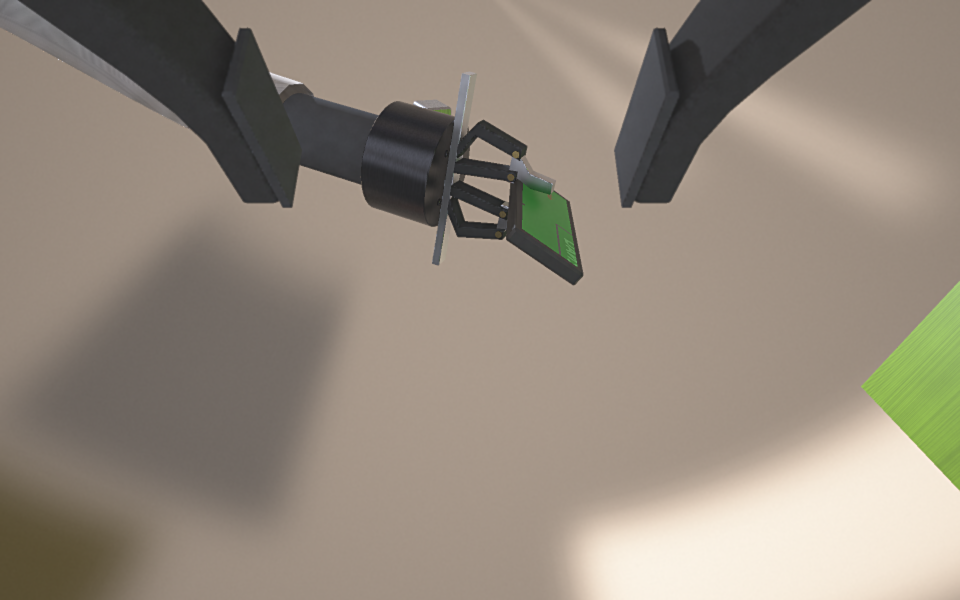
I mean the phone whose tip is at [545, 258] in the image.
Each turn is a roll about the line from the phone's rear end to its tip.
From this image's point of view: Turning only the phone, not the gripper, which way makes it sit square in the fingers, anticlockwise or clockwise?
Anticlockwise

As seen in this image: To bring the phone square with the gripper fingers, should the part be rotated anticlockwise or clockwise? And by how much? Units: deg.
24° anticlockwise
